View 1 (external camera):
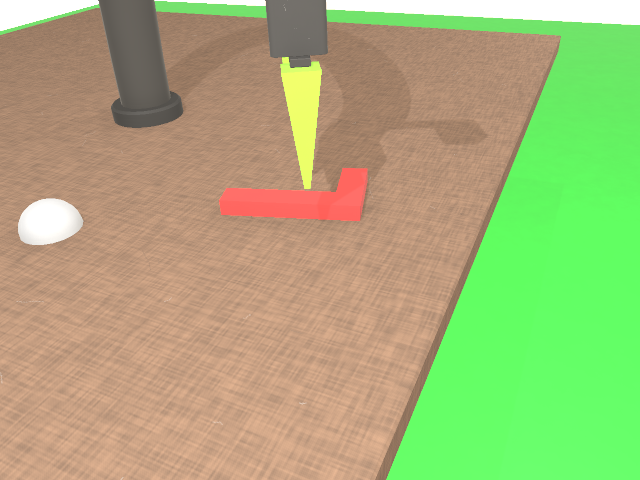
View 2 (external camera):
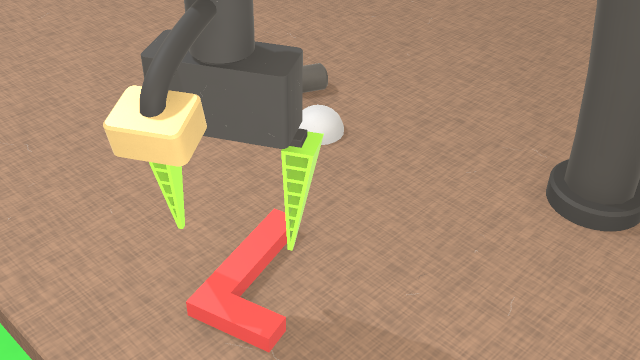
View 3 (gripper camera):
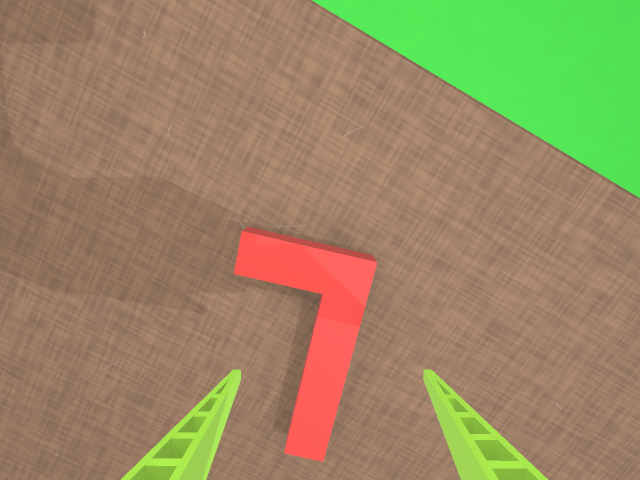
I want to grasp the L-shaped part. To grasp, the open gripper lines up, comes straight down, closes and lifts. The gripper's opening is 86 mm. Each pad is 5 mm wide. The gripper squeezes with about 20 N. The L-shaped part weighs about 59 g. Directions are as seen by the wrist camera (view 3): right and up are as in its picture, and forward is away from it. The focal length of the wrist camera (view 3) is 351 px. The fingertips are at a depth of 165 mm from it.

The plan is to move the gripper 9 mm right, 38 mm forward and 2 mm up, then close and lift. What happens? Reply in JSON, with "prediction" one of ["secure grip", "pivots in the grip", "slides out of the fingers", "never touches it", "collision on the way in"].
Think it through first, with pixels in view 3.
Open fingertips: (270, 345) and (419, 344)
Their height above the table: 10 mm
Way in: clear.
The fingers overlap it by 5 mm from their tips.
Width at the pads: 25 mm
Once gripped, the pads press on it about 10° from head-on.
Weight: about 59 g
Center of mass: (316, 330), 11 mm horizontally from the middle of where it's gripped
The pads can hold that.
Answer: {"prediction": "secure grip"}

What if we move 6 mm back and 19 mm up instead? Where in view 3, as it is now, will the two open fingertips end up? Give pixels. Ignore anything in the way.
(238, 338) and (427, 338)

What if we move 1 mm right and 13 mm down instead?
(243, 402) and (426, 402)

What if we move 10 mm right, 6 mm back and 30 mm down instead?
(260, 444) and (450, 445)
